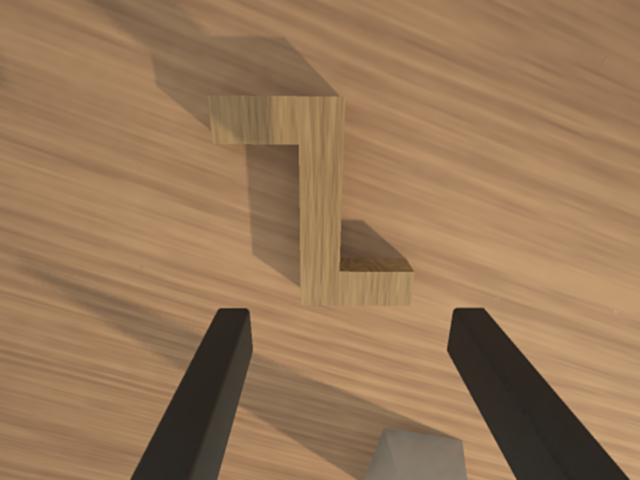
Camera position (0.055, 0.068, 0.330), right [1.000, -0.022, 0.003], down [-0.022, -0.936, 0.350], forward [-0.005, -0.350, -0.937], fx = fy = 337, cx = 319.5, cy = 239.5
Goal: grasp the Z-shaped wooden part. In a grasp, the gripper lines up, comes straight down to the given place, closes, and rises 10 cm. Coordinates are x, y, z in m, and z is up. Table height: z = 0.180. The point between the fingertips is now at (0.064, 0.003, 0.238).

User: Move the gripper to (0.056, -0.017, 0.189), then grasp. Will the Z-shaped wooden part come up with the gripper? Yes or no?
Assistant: No

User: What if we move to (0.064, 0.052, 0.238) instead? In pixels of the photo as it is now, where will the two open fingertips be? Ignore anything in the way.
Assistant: (235, 172) and (467, 172)

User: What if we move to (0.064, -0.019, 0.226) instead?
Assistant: (263, 357) and (430, 356)

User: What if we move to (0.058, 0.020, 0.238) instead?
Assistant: (230, 281) and (436, 281)

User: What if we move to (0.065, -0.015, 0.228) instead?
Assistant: (265, 351) and (436, 351)

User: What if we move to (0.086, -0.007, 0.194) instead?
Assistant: (322, 287) and (460, 287)

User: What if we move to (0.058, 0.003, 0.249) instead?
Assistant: (225, 351) and (440, 350)

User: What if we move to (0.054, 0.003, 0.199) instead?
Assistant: (246, 274) and (392, 274)
